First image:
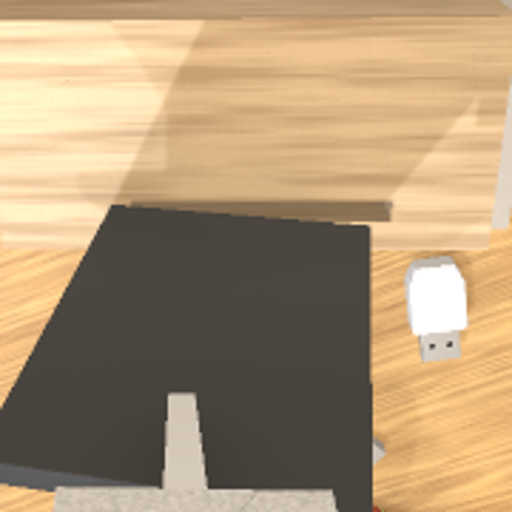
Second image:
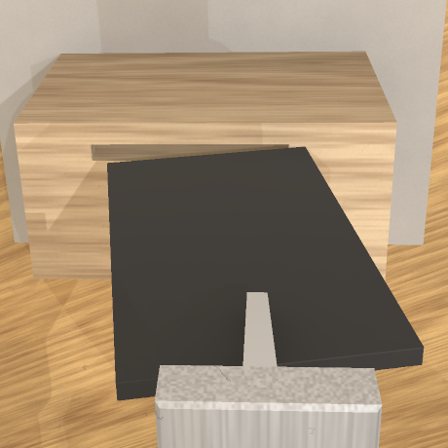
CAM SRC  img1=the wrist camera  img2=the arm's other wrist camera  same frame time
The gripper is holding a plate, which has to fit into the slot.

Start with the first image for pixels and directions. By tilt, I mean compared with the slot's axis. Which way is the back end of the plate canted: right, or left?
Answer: It's canted left.

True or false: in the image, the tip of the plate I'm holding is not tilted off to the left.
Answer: True

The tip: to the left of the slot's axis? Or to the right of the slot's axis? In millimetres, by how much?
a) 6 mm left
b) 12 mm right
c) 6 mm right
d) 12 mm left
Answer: a

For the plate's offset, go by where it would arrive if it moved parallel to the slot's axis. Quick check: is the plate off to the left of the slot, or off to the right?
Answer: It's off to the left.

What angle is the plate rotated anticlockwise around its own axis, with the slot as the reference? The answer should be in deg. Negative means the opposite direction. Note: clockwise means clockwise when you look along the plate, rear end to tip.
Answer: 0
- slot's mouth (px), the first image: [261, 211]
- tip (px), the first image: [237, 222]
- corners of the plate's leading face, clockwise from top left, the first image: [111, 204], [371, 225], [370, 242], [112, 220]
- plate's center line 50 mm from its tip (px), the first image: [205, 344]
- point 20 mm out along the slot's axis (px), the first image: [269, 252]
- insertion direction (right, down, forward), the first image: [0.05, -0.38, 0.92]
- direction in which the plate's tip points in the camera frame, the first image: [0.23, -0.38, 0.90]
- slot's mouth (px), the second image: [189, 153]
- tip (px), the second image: [207, 160]
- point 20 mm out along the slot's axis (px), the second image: [184, 184]
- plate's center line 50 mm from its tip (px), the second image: [236, 254]
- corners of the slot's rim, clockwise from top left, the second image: [90, 145], [289, 144], [288, 160], [92, 160]
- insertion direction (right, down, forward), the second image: [0.05, -0.38, 0.92]
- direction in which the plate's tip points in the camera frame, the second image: [-0.13, -0.37, 0.92]
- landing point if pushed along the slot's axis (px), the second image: [208, 152]
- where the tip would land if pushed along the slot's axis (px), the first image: [236, 212]

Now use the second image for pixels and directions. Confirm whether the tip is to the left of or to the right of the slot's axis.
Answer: right

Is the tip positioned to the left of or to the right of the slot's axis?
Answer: right
